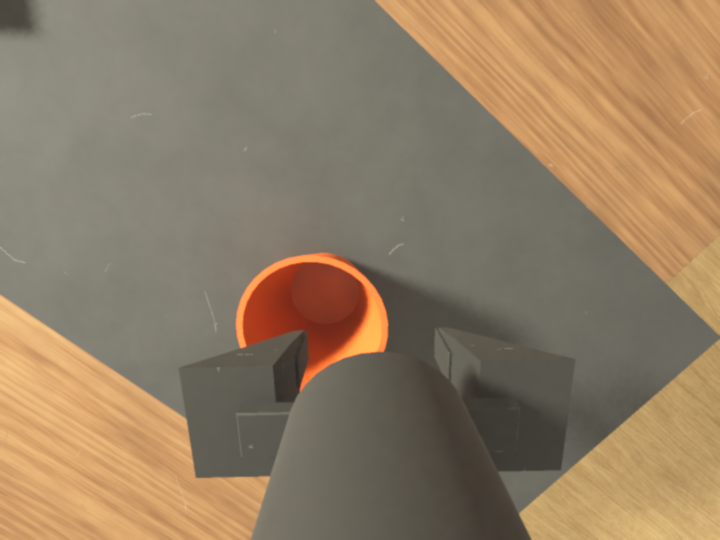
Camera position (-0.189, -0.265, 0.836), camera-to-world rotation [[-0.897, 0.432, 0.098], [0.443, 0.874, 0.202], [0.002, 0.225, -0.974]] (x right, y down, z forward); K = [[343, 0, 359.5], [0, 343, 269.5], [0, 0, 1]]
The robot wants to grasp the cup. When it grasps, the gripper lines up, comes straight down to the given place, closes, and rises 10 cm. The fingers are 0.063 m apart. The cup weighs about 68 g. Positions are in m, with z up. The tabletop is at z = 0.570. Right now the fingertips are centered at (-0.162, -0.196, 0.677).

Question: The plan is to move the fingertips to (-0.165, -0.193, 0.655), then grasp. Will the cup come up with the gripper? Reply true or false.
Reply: false
